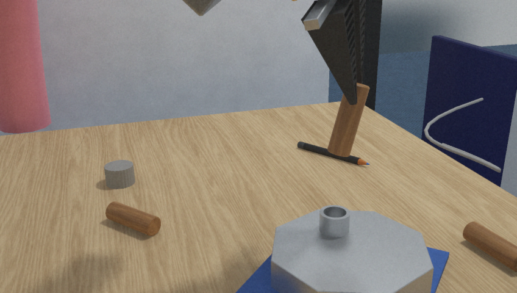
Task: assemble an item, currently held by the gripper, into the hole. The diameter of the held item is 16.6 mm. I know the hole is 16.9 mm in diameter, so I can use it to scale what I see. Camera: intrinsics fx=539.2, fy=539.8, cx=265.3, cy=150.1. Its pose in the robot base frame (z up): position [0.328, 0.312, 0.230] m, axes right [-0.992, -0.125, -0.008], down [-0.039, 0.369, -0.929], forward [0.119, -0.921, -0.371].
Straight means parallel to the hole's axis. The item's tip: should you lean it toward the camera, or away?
away
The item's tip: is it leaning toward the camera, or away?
toward
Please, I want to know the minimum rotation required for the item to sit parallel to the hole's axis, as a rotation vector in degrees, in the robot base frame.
[-9, 13, 0]
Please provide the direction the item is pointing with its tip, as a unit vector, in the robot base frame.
[0.23, 0.16, -0.96]
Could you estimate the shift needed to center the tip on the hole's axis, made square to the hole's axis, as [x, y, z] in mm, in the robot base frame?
[0.5, 7.2, 0.0]
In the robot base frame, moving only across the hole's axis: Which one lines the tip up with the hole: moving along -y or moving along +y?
+y
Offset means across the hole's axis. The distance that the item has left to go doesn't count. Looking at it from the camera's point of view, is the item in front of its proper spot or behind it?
behind
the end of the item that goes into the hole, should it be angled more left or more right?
right
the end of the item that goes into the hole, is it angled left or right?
left
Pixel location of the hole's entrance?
(334, 212)
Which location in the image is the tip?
(338, 153)
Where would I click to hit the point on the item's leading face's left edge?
(328, 150)
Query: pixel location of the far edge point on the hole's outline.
(335, 206)
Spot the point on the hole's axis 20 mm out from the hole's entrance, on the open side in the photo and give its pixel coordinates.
(336, 187)
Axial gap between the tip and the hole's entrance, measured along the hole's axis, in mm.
44 mm
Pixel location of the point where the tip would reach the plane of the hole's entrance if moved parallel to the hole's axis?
(335, 207)
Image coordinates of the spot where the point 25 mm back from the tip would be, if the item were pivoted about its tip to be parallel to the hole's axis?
(339, 120)
